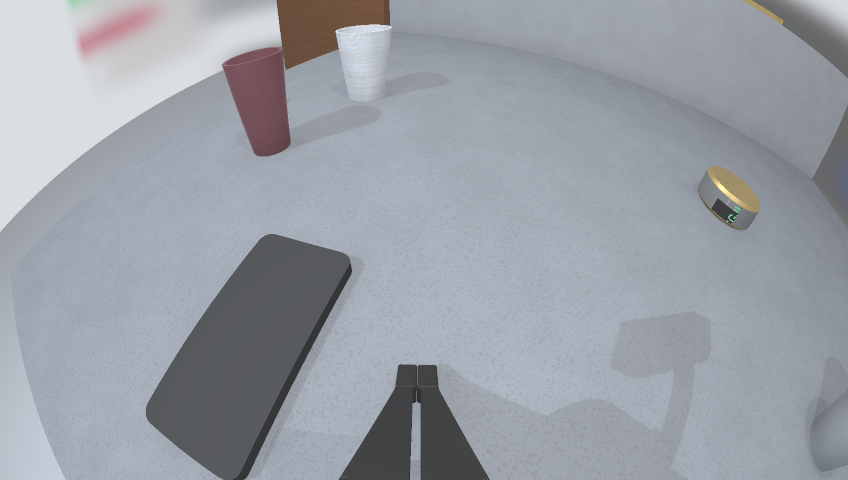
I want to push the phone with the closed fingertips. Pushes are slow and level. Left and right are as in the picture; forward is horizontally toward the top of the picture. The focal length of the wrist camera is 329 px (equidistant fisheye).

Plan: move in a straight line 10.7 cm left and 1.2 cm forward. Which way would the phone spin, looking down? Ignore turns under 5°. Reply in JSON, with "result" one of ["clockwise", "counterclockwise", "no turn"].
{"result": "no turn"}

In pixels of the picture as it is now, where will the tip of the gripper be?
[235, 337]

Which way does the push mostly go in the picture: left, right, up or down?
left

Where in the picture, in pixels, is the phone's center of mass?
[247, 339]
